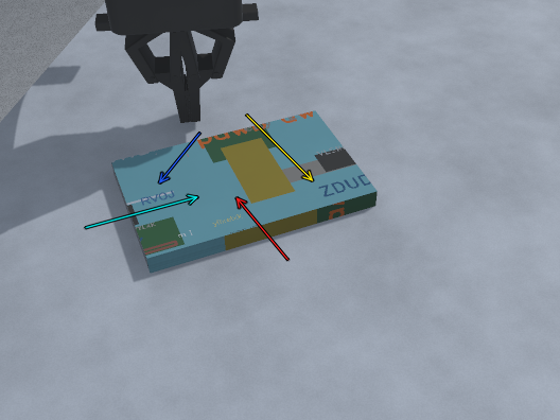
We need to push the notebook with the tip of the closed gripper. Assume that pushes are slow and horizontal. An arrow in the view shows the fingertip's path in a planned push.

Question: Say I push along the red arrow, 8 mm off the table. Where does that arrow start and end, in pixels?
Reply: From (287, 259) to (237, 198)

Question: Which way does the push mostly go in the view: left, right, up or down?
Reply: up

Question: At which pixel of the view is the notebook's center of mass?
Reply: (241, 183)

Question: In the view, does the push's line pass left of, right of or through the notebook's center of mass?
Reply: Left of it

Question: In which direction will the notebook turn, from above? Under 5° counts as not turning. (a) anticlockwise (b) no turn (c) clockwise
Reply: c
